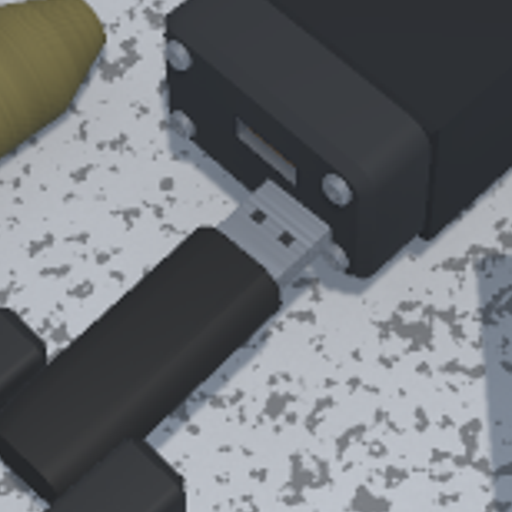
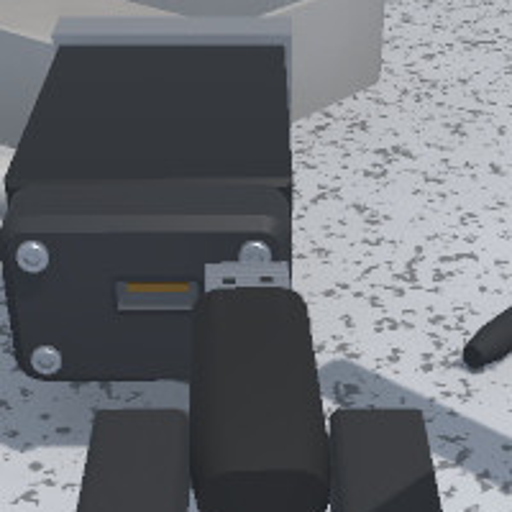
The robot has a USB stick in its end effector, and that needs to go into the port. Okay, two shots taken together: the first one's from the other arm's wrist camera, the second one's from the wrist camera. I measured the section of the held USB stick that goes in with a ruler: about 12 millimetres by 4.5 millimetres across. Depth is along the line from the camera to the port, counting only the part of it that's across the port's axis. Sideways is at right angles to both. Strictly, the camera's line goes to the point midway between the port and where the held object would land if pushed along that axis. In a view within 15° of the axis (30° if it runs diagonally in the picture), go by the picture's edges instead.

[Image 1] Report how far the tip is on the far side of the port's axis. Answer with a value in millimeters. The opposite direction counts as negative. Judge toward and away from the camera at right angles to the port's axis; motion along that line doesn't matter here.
-12.1

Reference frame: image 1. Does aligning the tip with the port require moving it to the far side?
yes

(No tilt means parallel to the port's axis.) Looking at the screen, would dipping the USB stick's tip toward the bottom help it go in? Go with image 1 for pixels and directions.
Yes

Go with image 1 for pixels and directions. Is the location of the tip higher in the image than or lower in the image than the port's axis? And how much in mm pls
9.6 mm lower

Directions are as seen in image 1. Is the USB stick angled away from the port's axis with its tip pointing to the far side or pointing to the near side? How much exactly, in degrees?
1 deg to the far side

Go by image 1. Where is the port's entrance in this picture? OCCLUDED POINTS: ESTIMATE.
(266, 151)

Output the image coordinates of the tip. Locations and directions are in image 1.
(299, 210)

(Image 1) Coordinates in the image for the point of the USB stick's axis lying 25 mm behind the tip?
(176, 326)

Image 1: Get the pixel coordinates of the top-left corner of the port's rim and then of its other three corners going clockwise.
(236, 117), (296, 167), (295, 186), (237, 136)

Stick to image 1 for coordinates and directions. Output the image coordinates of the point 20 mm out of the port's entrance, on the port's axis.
(167, 234)

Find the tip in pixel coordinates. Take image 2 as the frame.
(246, 275)

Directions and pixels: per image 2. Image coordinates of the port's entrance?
(157, 295)

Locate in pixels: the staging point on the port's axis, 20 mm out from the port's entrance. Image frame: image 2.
(148, 364)

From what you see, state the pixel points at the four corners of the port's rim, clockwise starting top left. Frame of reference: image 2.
(115, 281), (197, 280), (198, 309), (118, 309)

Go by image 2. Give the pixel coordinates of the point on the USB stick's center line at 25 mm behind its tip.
(253, 366)

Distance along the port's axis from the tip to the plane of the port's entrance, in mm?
6.8 mm

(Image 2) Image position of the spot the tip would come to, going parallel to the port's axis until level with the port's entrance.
(246, 254)

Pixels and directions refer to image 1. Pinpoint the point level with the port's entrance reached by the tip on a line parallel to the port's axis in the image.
(333, 181)
